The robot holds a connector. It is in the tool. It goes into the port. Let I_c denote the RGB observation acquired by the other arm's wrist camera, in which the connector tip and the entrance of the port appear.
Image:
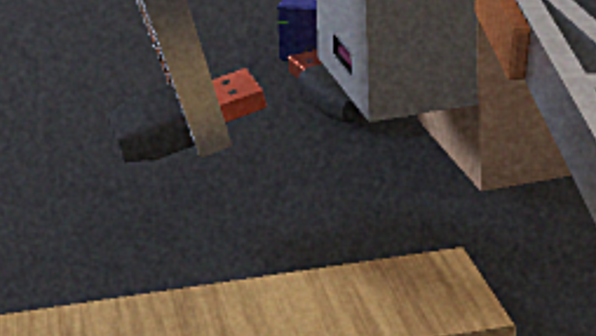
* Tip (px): (256,87)
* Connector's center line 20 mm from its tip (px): (168,119)
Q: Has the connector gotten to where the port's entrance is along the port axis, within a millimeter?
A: No
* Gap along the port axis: 20.9 mm
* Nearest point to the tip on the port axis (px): (250,67)
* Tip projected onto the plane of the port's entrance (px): (348,73)
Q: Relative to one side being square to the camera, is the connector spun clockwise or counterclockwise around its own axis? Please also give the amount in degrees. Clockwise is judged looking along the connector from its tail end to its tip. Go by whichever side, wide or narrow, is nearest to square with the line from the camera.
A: Clockwise, 28°
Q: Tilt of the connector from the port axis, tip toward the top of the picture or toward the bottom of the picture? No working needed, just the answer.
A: Up
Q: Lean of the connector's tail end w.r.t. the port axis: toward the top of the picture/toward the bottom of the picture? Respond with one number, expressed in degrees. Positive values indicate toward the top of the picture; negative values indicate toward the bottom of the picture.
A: -11
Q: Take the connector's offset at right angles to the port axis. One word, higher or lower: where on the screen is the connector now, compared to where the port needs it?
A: lower
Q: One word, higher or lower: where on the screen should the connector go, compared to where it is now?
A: higher
